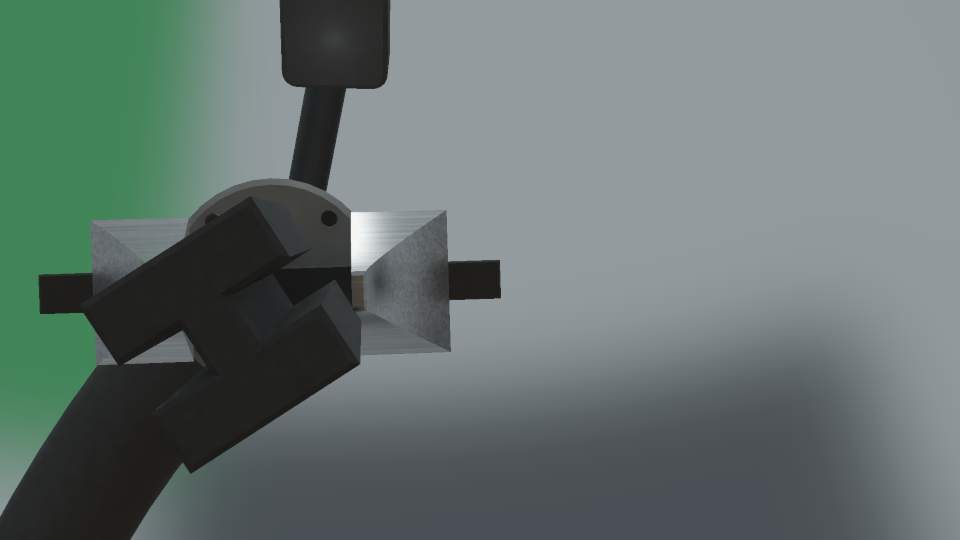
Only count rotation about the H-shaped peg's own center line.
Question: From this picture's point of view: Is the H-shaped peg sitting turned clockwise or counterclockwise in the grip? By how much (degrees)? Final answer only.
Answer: counterclockwise, 31°
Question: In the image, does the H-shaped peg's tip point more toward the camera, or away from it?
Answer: toward
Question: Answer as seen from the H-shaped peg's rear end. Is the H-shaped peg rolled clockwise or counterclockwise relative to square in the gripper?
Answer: clockwise
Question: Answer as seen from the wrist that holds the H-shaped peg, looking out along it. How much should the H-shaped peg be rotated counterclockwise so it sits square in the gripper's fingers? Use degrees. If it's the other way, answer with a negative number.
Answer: +31
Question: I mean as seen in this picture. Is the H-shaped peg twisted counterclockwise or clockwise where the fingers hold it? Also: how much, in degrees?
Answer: counterclockwise, 31°
